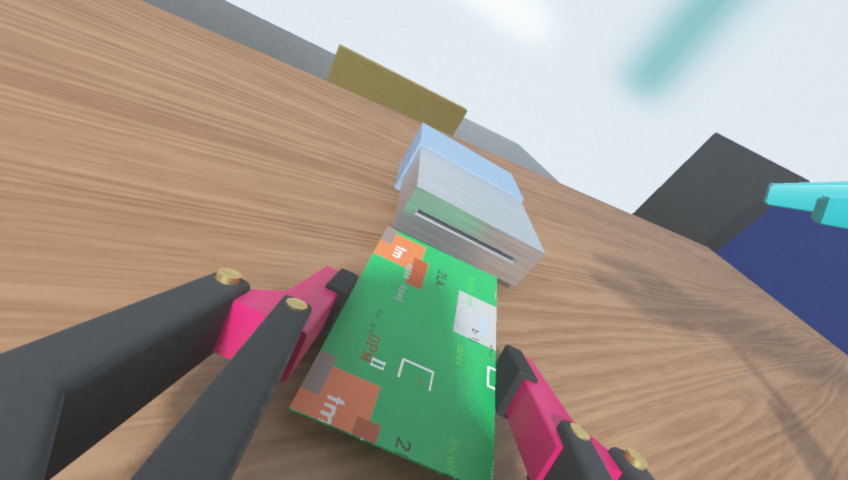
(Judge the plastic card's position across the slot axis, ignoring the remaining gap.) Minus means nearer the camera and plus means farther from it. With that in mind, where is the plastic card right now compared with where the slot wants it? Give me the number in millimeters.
-1.8 mm
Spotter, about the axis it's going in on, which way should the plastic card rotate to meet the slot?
Clockwise
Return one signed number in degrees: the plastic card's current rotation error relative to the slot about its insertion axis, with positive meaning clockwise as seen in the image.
-6
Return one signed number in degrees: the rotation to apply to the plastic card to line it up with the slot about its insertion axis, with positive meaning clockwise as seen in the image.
6
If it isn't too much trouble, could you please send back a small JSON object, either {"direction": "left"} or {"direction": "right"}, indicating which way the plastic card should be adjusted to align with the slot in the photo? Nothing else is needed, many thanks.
{"direction": "right"}
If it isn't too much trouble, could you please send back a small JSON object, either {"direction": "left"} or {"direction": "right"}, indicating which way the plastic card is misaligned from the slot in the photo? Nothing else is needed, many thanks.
{"direction": "left"}
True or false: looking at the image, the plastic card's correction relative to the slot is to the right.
True
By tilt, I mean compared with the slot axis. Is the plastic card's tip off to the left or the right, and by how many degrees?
The right, 9°
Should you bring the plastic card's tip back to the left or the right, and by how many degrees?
The left, 9°
